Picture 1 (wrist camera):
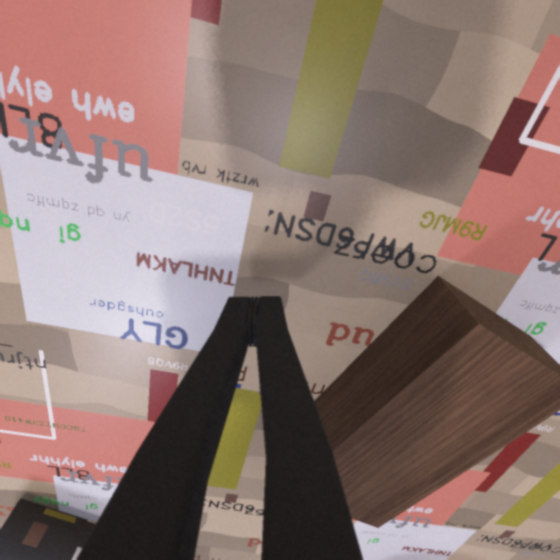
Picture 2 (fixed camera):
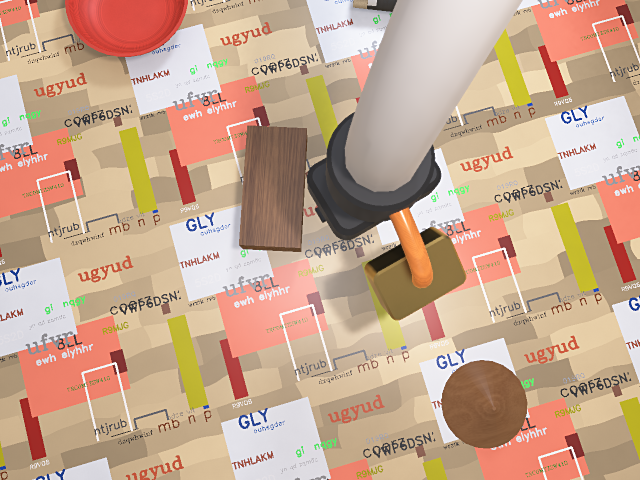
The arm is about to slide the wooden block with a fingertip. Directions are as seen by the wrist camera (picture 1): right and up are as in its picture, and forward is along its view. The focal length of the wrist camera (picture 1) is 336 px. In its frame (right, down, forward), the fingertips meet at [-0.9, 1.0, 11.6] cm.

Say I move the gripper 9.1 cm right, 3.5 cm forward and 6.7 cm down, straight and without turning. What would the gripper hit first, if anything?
The wooden block

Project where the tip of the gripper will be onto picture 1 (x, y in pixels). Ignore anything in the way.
[464, 450]
